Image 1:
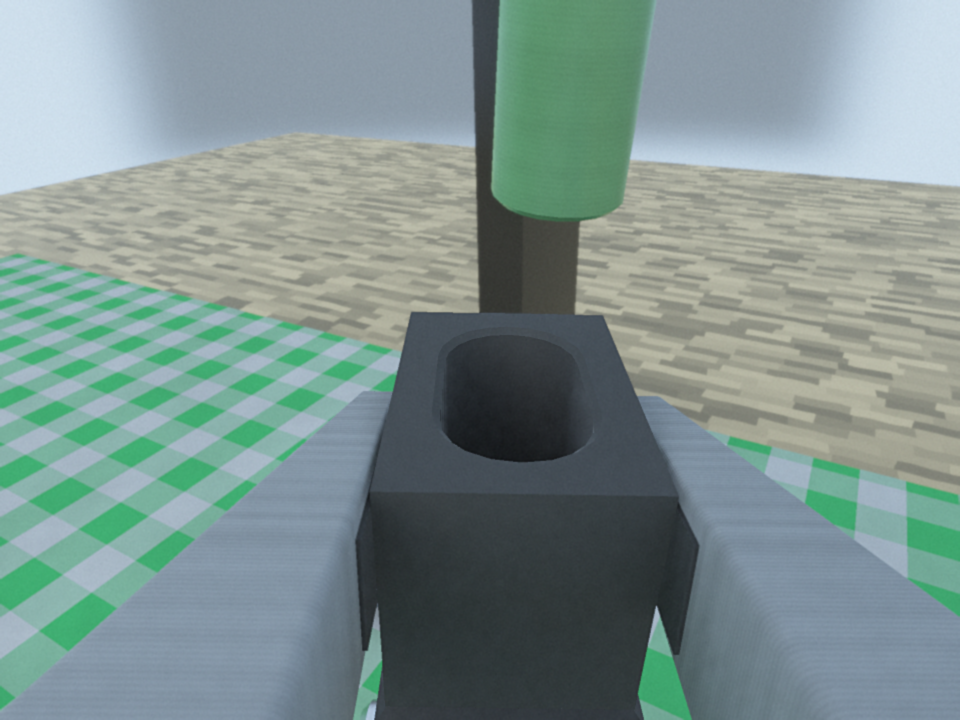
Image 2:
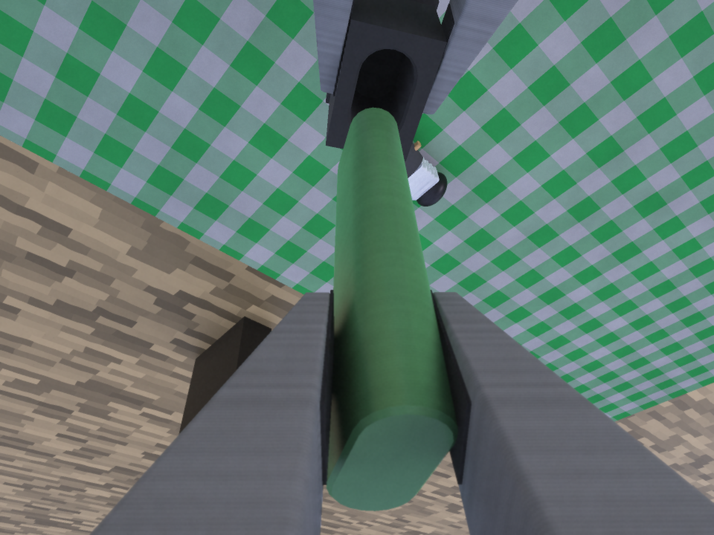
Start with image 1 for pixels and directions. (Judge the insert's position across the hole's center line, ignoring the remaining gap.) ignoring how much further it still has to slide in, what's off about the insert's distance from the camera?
it's too far
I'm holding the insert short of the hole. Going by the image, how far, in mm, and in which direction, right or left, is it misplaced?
3.7 mm, right
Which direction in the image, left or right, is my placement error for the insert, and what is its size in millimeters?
Right, 3.7 mm
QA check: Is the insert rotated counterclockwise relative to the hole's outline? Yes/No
No
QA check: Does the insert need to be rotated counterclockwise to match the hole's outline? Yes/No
Yes
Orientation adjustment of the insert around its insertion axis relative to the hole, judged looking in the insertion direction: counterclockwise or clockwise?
counterclockwise
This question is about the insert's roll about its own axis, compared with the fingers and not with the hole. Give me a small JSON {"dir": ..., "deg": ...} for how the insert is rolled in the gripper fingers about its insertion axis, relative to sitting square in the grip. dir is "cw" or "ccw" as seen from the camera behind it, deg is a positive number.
{"dir": "cw", "deg": 16}
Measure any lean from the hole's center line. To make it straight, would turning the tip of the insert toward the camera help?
Yes
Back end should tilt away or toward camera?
away
